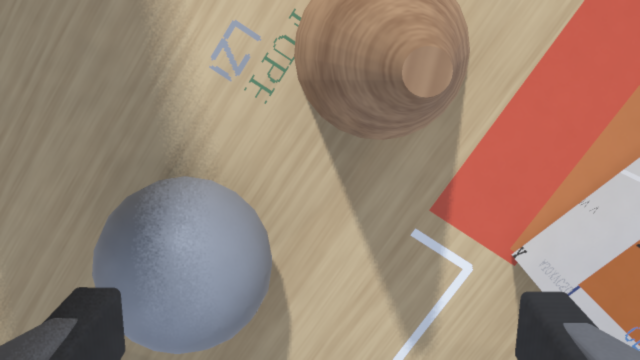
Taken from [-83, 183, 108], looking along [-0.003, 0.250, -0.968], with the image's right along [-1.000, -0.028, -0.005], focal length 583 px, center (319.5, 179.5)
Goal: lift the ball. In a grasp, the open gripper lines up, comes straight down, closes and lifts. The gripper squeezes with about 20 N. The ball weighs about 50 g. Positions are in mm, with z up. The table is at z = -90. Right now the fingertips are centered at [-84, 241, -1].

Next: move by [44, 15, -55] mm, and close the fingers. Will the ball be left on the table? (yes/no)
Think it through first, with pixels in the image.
Open fingertips: [42, 272] and [308, 275]
Their height above the table: 33 mm
Way in: clear.
The fingers overlap it by 21 mm from their tips.
Width at the pads: 52 mm
Once gripped, the pads press on it about 10° from head-on.
Weight: about 50 g
Center of mass: [185, 263], 1 mm horizontally from the middle of where it's gripped
The pads can hold that.
Answer: no

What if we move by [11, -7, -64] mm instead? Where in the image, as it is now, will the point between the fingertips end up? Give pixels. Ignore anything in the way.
[287, 199]

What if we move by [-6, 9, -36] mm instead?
[340, 290]

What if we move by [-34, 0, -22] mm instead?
[460, 283]

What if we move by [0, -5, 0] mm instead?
[320, 301]

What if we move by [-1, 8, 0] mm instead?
[322, 358]

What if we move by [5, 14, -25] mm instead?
[298, 323]
